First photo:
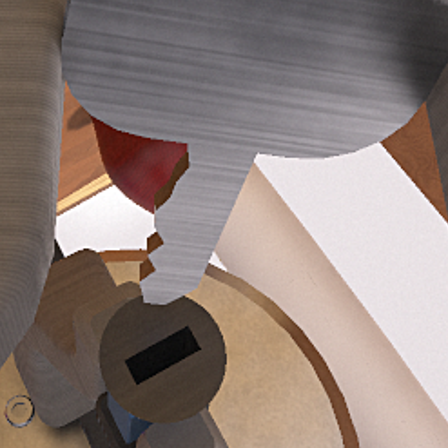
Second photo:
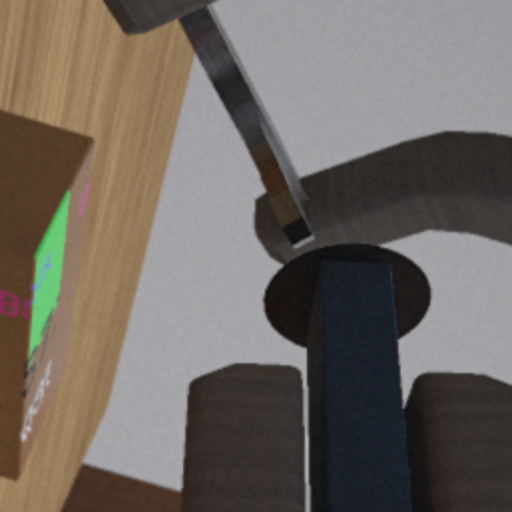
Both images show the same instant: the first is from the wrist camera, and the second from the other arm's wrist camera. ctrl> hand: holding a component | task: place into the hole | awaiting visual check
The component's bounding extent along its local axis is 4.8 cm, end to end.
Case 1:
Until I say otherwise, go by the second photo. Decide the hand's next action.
Swing the component's back end 12° to the right and 16° nearer to the camera, pivoting on its tip. Turn it 29° anticlockwise, as seen from its back end. Shift the component 3.6 mm to the right. Then guide it straight in.
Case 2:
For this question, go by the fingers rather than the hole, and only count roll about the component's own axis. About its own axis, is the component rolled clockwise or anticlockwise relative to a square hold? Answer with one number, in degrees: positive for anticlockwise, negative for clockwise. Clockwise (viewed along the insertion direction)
1
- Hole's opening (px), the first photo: (162, 355)
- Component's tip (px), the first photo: (154, 295)
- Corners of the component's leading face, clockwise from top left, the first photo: (143, 285), (163, 287), (164, 304), (144, 302)
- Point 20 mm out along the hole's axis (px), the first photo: (176, 288)
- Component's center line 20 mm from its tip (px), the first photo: (213, 146)
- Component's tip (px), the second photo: (297, 231)
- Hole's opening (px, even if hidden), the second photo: (346, 302)
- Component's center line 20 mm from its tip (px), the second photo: (255, 132)
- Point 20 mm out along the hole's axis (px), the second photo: (337, 125)
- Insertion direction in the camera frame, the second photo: [-0.04, 0.84, -0.54]
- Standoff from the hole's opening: 7.7 mm
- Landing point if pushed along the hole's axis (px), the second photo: (298, 305)
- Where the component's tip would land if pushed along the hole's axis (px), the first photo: (150, 319)
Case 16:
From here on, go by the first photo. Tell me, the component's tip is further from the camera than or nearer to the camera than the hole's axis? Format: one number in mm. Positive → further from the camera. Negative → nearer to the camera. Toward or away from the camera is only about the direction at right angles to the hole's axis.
3.1
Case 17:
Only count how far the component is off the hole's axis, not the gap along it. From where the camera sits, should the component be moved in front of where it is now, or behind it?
in front
